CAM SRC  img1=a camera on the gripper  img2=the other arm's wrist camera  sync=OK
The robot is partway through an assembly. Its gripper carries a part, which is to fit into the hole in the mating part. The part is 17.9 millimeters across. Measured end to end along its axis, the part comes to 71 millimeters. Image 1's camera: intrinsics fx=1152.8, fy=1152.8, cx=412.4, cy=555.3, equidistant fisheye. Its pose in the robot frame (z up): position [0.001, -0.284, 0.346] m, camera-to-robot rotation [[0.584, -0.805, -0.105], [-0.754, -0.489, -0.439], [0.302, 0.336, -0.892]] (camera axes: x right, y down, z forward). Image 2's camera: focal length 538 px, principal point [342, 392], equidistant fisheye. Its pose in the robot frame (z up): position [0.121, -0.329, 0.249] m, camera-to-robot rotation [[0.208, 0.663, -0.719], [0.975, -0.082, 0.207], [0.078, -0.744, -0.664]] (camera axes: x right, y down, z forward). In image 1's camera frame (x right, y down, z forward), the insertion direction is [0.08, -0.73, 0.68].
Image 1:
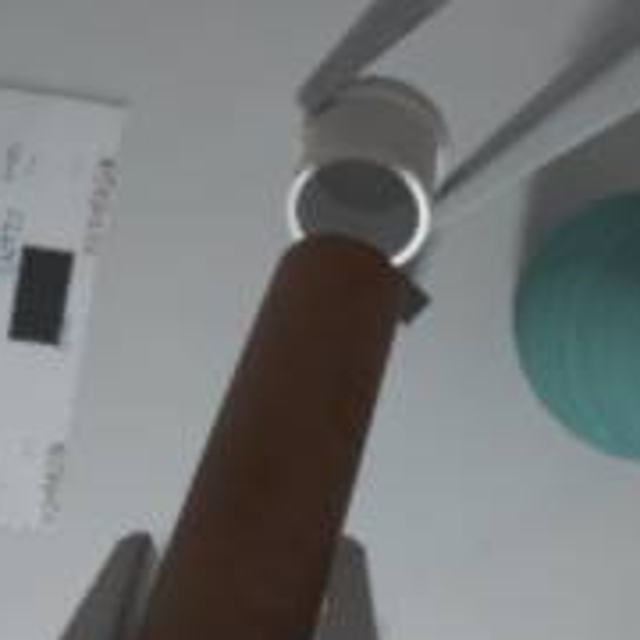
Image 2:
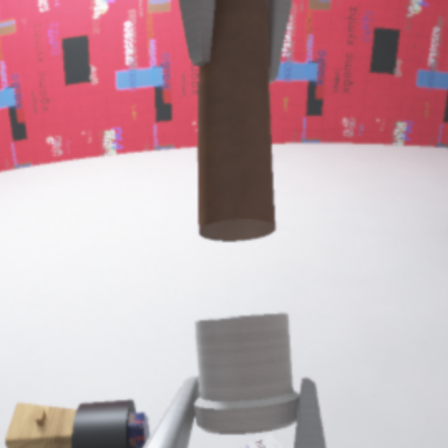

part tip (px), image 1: [339, 286]
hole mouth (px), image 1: [357, 214]
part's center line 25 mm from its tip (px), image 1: [295, 418]
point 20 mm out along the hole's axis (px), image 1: [339, 288]
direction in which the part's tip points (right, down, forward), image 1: [0.17, -0.78, 0.60]
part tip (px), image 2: [237, 231]
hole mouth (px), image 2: [241, 315]
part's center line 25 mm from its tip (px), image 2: [234, 134]
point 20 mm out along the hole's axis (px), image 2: [236, 228]
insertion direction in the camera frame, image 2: [0.05, 0.99, 0.15]
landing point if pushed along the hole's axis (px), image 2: [241, 315]
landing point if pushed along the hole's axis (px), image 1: [356, 214]
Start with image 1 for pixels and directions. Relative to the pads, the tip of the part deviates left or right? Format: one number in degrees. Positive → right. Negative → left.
7
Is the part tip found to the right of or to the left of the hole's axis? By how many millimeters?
0.1 mm left
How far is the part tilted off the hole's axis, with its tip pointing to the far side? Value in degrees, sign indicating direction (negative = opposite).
-6
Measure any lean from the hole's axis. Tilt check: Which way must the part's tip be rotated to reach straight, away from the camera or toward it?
The tip must be rotated 6° away from the camera.
